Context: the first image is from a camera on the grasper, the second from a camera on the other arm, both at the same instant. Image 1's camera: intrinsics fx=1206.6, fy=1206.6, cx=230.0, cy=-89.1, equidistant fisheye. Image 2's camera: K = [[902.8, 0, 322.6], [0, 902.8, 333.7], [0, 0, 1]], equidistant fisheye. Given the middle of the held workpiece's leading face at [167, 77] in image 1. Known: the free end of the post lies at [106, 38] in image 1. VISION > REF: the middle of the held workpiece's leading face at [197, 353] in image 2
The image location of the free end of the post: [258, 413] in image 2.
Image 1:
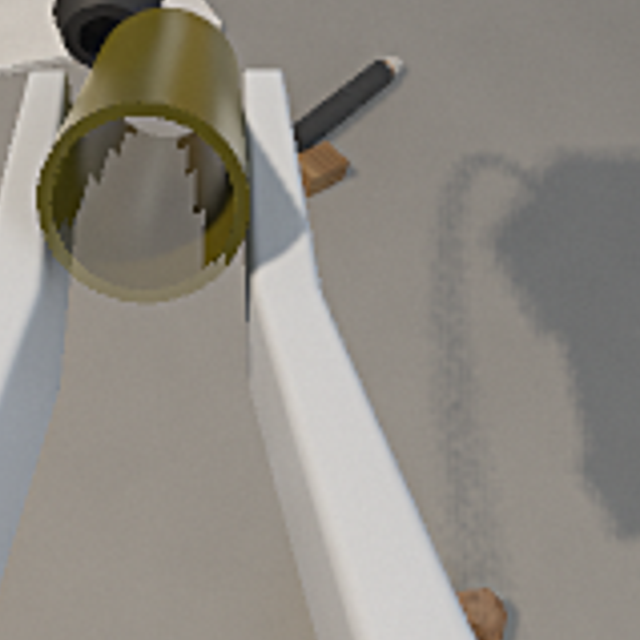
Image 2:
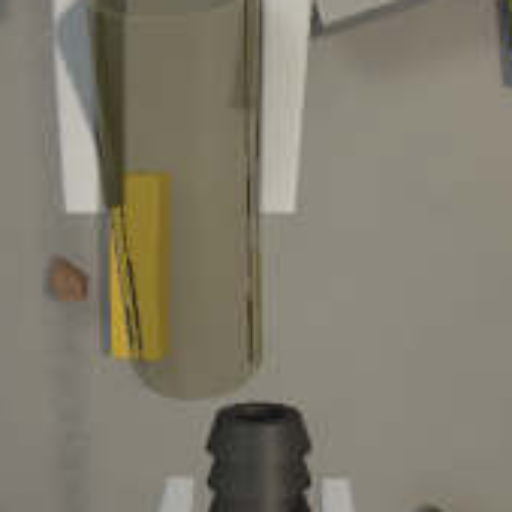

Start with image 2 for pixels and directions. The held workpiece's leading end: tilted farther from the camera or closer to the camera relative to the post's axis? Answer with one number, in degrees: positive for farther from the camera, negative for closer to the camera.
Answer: 31
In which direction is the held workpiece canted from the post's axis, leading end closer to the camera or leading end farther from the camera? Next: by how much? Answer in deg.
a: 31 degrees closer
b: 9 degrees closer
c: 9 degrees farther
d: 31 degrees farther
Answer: d
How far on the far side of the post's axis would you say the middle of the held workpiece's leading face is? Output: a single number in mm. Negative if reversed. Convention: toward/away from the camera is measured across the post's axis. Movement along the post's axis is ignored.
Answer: 0
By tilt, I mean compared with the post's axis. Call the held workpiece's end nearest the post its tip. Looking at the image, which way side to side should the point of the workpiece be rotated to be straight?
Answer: Left
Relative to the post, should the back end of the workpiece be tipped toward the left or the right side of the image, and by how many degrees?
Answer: Toward the right side, 2 degrees
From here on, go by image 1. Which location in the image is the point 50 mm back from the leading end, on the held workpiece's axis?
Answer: [144, 195]
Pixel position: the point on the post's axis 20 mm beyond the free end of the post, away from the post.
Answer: [96, 145]
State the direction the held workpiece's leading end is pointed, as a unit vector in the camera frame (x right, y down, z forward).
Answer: [-0.01, -0.07, 1.00]
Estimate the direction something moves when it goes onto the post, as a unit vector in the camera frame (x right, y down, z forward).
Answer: [-0.02, -0.58, 0.82]
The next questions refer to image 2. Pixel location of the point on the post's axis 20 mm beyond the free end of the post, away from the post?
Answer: [257, 273]
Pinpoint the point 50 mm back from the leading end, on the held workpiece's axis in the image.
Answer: [172, 13]
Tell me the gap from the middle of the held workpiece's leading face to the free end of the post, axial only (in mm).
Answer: 9 mm
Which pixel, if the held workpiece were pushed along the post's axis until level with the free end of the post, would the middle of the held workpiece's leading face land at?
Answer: [198, 415]
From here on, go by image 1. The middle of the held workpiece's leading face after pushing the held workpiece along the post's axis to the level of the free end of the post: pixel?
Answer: [169, 32]
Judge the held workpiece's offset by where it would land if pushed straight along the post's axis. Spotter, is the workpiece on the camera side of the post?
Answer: Yes
